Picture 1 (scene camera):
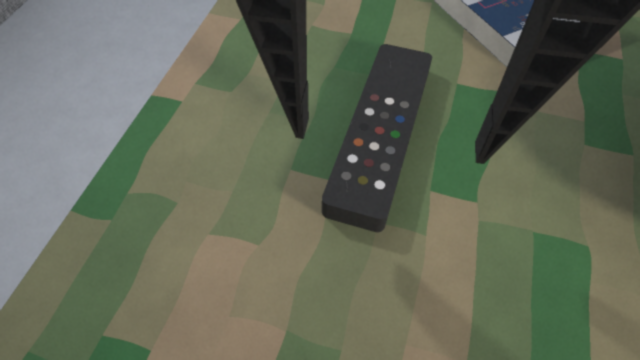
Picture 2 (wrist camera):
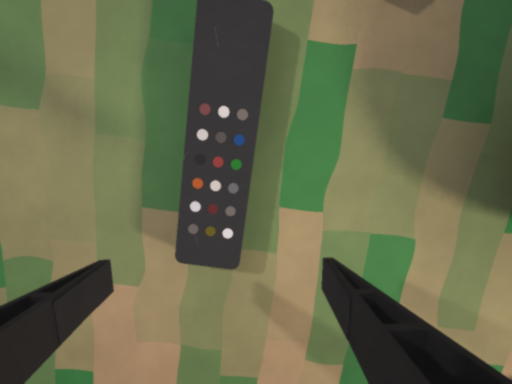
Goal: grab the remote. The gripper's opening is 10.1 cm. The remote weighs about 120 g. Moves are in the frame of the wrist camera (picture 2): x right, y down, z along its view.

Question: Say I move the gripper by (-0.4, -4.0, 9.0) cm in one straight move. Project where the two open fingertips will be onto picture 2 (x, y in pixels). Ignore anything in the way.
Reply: (171, 191) and (288, 191)

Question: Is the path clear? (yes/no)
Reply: no

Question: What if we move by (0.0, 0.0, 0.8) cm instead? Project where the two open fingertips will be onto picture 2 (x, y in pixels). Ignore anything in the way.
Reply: (121, 269) and (317, 268)

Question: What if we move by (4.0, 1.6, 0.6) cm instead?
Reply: (197, 303) and (396, 301)

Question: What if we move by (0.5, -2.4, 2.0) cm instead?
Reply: (142, 220) and (320, 219)

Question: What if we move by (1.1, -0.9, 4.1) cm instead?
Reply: (166, 240) and (320, 238)
